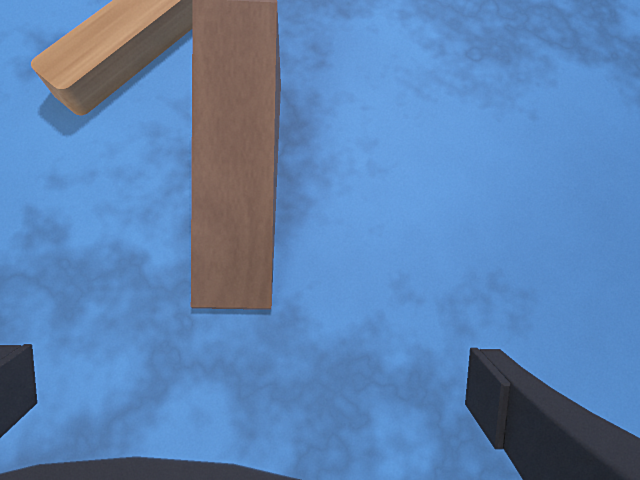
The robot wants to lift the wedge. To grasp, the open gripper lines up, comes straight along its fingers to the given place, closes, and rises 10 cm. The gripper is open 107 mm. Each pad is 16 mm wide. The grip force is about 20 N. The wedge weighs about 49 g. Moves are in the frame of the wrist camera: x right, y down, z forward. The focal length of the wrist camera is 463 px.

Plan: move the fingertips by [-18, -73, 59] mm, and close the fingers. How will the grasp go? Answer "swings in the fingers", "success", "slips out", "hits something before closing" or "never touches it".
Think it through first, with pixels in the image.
Open fingertips: [86, 130] and [371, 139]
Their height above the table: 24 mm
Way in: clear.
The fingers overlap it by 7 mm from their tips.
Width at the pads: 29 mm
Once gripped, the pads press on it head-on.
Weight: about 49 g
Center of mass: [238, 133]
The pads can hold that.
Answer: success
